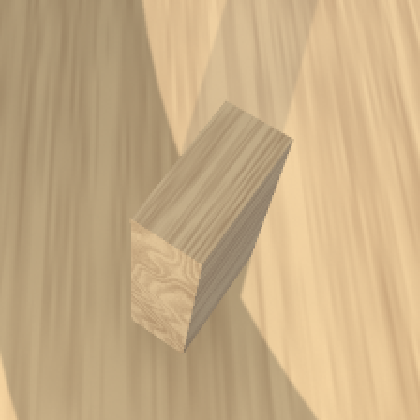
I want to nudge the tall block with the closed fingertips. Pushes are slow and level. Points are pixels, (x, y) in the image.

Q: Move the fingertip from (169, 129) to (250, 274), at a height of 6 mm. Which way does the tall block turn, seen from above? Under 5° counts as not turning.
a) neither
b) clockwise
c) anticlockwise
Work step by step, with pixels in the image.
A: In the image, it goes mostly down.
The center of mass is at (202, 240). Projected to the push's height, it's at (194, 280).
The push's line passes right of the center of mass.
Pushing down, right of the center of mass, turns it clockwise.
Answer: b
